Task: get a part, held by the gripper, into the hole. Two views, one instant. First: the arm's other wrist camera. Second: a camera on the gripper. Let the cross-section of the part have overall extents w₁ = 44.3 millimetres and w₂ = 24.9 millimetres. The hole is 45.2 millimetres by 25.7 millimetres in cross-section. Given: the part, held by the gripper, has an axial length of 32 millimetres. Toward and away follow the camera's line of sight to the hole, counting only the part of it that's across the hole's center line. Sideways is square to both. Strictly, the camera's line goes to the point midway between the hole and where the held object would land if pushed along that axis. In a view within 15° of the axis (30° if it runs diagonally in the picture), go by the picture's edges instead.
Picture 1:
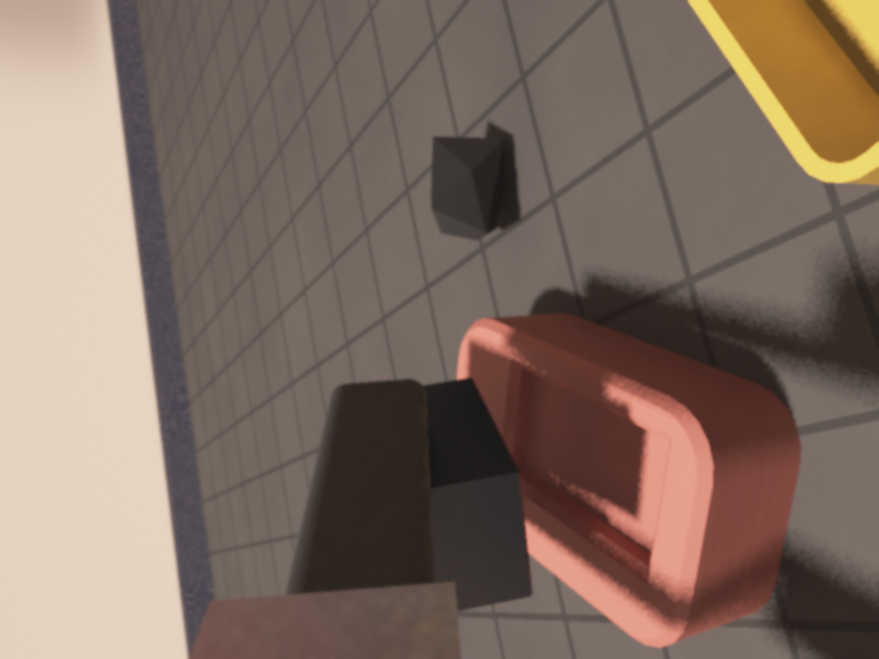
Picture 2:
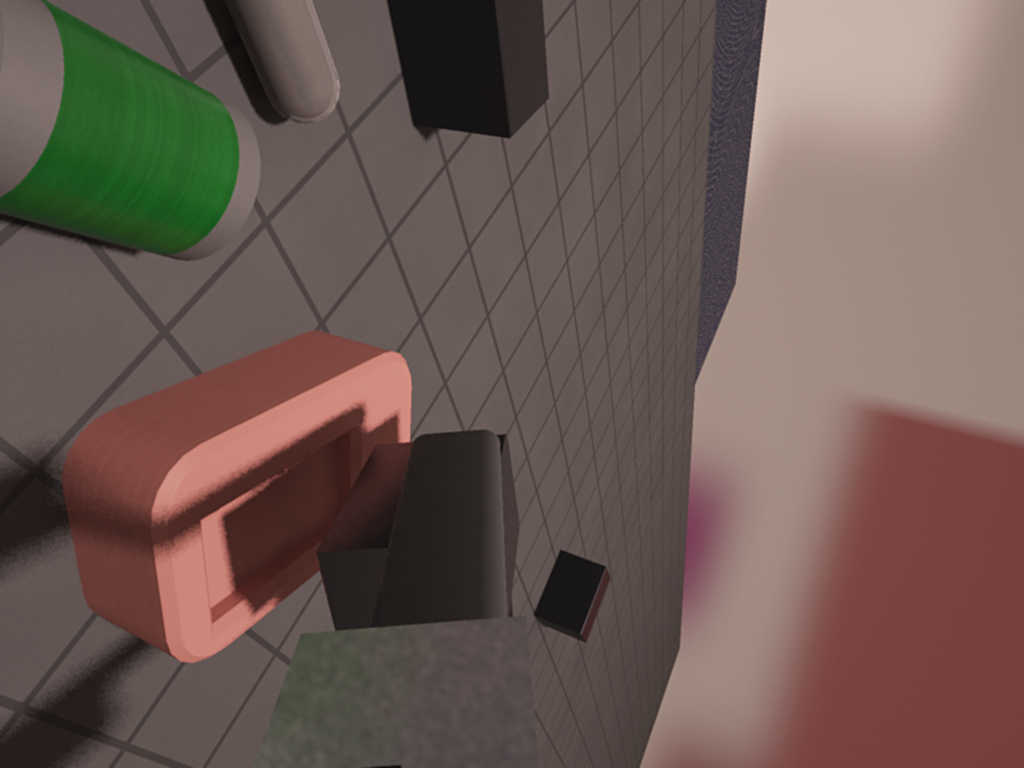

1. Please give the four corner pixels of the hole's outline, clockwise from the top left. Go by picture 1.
(514, 368), (662, 442), (641, 569), (503, 472)
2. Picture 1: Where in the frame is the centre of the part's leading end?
(499, 474)
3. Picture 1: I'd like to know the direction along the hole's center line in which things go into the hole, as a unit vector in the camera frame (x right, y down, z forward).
[0.86, -0.06, 0.51]
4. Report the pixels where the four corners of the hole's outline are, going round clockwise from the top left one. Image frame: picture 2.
(208, 524), (356, 432), (357, 520), (219, 627)
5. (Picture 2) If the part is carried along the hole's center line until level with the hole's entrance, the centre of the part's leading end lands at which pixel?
(297, 515)
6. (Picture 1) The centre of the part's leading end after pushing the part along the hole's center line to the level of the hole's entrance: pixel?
(568, 461)
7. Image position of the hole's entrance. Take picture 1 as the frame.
(572, 459)
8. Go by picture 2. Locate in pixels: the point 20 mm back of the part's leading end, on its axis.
(450, 535)
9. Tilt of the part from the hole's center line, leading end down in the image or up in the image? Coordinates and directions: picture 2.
Down
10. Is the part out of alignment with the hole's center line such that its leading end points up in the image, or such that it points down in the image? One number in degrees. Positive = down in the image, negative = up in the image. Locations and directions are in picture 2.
24.5
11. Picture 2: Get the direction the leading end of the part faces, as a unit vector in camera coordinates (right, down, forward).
[-0.99, 0.09, 0.11]
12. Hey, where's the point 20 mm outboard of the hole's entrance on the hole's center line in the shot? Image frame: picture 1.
(493, 474)
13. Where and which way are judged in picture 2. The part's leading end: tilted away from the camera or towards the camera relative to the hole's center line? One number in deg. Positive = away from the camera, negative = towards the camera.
-8.3
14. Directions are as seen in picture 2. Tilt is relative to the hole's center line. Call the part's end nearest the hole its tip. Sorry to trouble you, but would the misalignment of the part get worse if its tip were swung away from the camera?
No
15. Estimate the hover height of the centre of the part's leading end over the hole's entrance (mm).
17.4
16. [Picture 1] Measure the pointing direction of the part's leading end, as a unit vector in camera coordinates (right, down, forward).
[0.98, -0.16, 0.09]
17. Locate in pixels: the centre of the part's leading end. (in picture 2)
(359, 541)
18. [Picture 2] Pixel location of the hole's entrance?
(293, 522)
